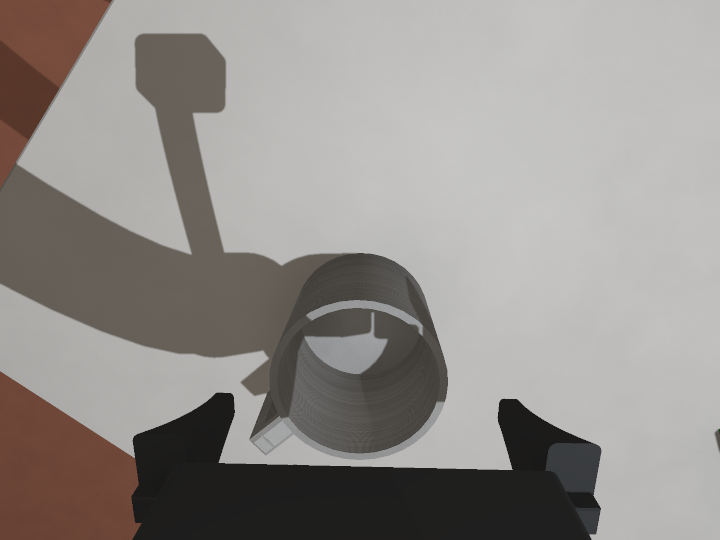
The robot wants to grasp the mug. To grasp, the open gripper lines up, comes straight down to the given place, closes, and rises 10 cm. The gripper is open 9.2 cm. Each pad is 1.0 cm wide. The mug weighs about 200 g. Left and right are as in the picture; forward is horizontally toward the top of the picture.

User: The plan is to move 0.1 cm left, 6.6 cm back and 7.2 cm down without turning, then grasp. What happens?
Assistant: A finger hits the mug on the way in.

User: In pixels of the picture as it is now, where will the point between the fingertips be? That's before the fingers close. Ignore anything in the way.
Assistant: (365, 442)

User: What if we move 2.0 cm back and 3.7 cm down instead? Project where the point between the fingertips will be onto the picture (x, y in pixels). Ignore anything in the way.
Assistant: (366, 401)

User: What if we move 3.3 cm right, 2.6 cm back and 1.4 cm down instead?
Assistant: (449, 447)

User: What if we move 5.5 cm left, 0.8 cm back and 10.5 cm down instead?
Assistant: (270, 314)

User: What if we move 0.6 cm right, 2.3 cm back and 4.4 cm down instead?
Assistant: (380, 397)
